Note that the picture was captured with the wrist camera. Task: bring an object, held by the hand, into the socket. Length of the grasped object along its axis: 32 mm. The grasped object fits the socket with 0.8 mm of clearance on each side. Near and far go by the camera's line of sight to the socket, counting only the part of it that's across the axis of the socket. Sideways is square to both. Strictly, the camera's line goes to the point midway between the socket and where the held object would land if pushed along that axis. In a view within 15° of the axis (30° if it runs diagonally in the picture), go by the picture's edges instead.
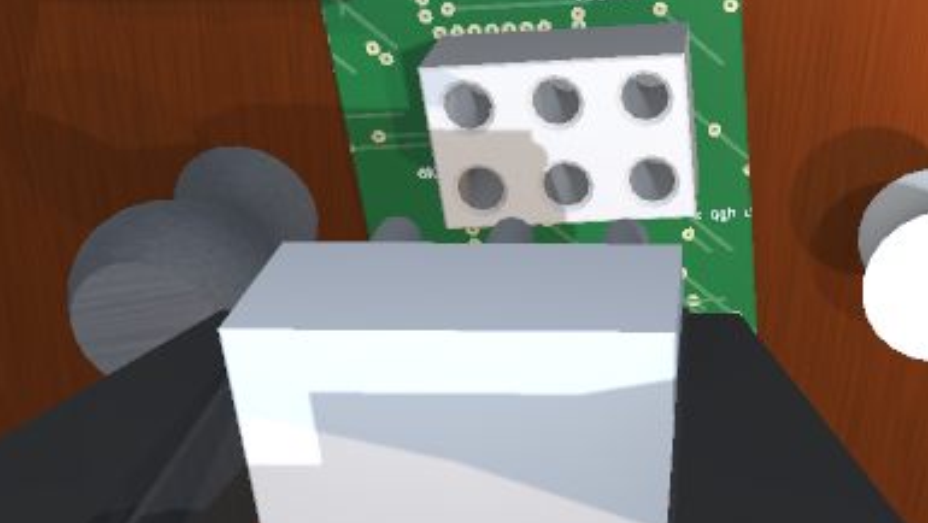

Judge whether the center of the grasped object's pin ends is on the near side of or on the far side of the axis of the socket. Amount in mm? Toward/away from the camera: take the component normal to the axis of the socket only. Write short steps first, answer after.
Leading end at (517,288), socket at (560,145)
Gap along the axis ≈ 40.6 mm
Pushed straight in, it lands at (561,153)
Its miss has a component of 6.8 px to the far side
Scale that way ≈ 6.81 px/mm
Offset = 6.8 / 6.81 = 1.0 mm
=> Far side, 1.0 mm

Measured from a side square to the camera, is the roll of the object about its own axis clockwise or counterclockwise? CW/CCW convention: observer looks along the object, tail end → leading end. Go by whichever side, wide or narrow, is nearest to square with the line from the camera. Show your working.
Across its leading end, its midline runs from (391,287) to (643,288)
Square to the camera, that would run from (393,248) to (636,326)
So it's rolled about 20° counterclockwise
=> Counterclockwise

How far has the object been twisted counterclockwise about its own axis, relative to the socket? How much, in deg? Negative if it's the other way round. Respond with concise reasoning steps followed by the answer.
Across its leading end, its midline runs from (391,287) to (643,288)
Matched to the socket, that would run from (392,294) to (642,282)
So it's rolled about 4° clockwise
=> -4

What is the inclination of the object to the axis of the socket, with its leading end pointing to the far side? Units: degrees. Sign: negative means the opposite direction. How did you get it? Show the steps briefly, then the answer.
Leading end at (517,288)
30 mm back along its center line: (465,445)
If it were straight, that would be at (465,445)
The difference has a component of 0.0 px to the near side
At about 9.42 px/mm, that's 0.0 / 9.42 = 0.0 mm
Its tail end leans asin(0.0 / 30) = 0° that way
=> 0

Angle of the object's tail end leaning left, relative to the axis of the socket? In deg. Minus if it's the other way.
0
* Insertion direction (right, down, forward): [0.01, -0.47, 0.88]
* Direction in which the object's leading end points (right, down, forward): [0.01, -0.47, 0.88]
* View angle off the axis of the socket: 22 degrees
